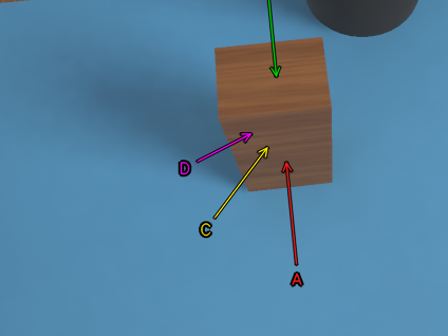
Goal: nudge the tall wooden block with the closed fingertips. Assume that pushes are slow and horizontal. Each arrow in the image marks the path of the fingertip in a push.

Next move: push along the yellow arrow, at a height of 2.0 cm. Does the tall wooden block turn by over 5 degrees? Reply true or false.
true
